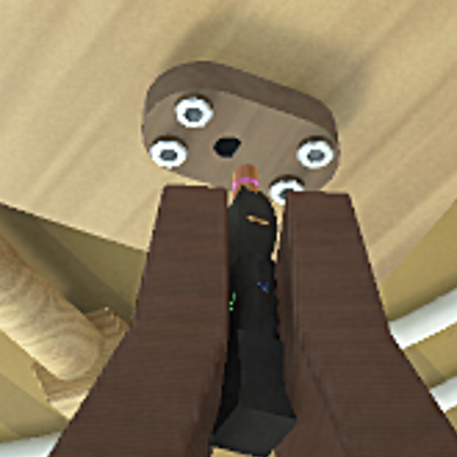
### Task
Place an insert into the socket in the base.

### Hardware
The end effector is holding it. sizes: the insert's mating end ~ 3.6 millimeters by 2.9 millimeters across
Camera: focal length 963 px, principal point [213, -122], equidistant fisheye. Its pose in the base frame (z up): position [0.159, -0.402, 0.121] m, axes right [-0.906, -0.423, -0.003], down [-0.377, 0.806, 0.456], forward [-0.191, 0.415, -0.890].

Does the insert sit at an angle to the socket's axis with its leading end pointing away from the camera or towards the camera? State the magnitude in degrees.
away, 6 deg

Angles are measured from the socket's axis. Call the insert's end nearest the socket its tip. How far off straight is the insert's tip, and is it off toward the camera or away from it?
6°, away from the camera

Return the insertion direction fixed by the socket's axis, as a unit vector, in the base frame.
[0.00, 0.00, -1.00]

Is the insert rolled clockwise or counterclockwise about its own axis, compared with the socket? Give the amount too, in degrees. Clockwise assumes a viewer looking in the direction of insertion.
Hard to tell from this view: somewhere between 22 deg clockwise and 15 deg counterclockwise. I'd look again from closer, or from another side.

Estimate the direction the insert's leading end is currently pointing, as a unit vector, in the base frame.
[-0.05, 0.09, -1.00]

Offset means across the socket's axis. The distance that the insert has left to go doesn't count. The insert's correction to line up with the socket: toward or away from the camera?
Away

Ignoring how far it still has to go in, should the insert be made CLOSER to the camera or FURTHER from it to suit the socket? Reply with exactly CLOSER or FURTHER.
FURTHER

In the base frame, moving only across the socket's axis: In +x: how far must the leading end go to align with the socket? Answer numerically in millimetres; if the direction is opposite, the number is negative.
0

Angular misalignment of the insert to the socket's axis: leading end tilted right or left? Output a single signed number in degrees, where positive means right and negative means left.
0

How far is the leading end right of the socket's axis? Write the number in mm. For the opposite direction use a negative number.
2

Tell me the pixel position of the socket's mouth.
[228, 147]

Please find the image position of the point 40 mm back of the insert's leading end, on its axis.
[251, 407]

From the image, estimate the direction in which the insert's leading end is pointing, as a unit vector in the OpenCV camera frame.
[0.01, -0.37, 0.93]

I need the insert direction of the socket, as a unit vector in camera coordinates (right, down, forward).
[0.00, -0.46, 0.89]

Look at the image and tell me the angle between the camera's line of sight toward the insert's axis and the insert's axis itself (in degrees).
39 deg

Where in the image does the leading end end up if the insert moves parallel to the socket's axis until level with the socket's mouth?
[244, 121]

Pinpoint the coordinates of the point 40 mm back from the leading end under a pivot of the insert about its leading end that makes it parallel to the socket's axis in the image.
[254, 427]
